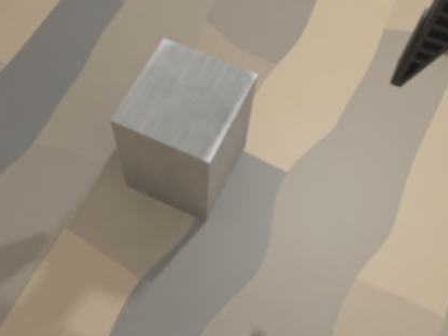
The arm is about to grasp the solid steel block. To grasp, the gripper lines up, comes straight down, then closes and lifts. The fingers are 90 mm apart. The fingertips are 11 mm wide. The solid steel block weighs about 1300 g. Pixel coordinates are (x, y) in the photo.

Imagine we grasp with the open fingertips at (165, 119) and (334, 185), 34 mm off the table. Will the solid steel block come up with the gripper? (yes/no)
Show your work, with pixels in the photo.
Way in: a finger hits the solid steel block at (167, 73).
Answer: no
